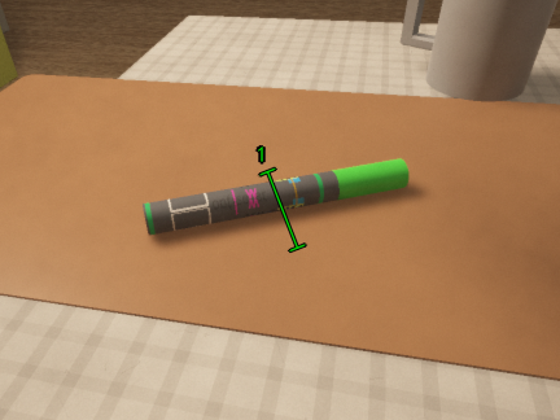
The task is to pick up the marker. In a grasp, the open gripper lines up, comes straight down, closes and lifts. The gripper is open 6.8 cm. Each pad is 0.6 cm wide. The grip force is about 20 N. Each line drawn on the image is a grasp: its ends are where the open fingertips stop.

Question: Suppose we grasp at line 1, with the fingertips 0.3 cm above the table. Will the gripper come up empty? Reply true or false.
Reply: false
